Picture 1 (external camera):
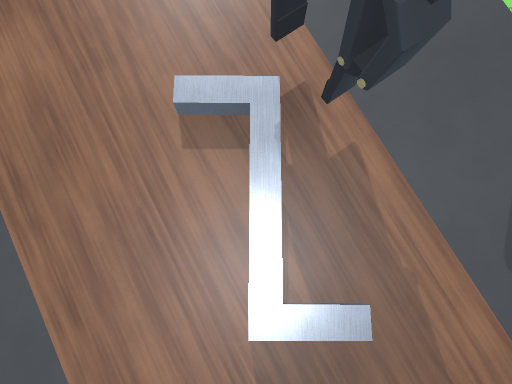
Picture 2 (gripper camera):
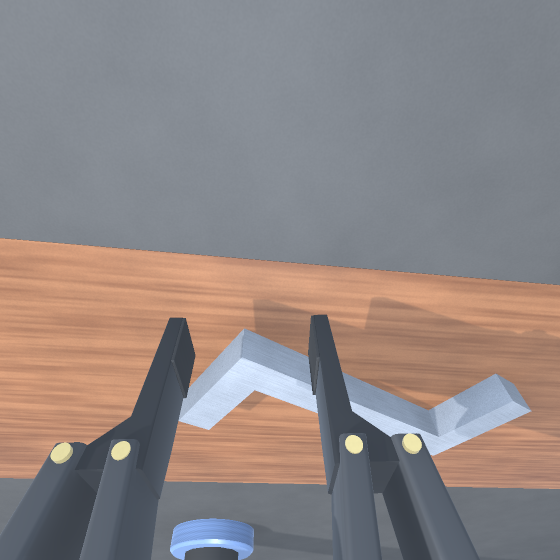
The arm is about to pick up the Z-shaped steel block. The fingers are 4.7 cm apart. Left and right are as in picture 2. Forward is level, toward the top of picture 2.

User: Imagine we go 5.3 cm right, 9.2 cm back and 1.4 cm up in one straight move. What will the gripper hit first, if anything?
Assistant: Nothing
